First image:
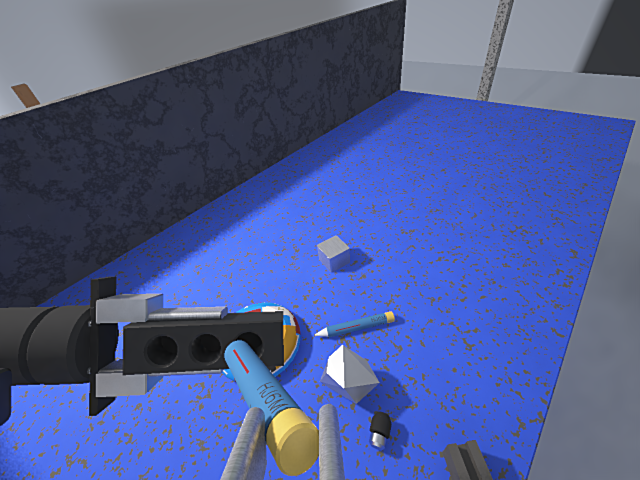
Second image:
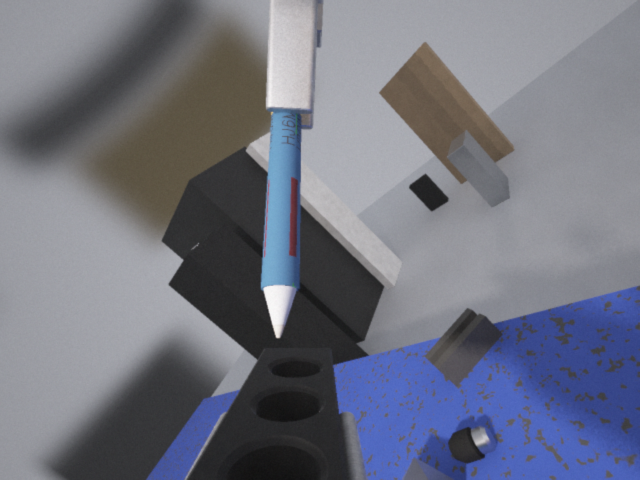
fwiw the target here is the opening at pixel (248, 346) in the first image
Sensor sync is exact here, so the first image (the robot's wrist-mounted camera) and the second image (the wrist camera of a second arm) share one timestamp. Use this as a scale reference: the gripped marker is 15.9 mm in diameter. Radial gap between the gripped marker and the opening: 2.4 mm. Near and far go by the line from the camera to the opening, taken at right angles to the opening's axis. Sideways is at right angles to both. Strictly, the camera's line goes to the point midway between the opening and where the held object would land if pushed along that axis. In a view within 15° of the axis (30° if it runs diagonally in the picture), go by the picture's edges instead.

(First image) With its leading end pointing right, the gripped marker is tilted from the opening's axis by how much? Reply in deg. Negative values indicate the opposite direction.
-17
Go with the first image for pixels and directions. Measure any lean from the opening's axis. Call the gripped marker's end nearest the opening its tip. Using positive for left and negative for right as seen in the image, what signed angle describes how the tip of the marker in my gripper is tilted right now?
17°
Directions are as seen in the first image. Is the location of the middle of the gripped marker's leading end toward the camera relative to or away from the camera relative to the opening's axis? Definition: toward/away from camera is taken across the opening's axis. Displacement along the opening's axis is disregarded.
Toward
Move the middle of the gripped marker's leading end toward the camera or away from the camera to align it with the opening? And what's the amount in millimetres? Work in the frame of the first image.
Away, 2 mm
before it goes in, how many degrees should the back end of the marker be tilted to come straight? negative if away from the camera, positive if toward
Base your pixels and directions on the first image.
-9°
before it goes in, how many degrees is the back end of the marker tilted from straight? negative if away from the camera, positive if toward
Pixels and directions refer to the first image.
+9°
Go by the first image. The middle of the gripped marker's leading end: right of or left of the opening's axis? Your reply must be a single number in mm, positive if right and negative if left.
-11
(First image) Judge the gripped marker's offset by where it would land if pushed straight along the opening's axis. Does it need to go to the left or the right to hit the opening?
right
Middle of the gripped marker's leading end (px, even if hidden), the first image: [232, 345]
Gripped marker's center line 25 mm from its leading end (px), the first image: [239, 356]
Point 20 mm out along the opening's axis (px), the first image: [244, 356]
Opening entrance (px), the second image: [296, 366]
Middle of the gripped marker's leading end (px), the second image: [278, 337]
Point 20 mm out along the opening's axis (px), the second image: [296, 317]
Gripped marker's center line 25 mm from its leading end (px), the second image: [280, 275]
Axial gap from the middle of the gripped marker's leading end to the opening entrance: 14 mm
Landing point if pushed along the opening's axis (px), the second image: [278, 374]
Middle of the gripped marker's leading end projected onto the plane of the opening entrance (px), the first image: [235, 338]
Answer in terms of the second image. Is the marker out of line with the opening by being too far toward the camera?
Yes
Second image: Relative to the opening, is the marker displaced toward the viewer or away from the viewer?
Toward the viewer
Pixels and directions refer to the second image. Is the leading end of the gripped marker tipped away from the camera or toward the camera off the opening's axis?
Toward
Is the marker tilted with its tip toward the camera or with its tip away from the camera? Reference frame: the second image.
It's tilted 19° with its tip toward the camera.
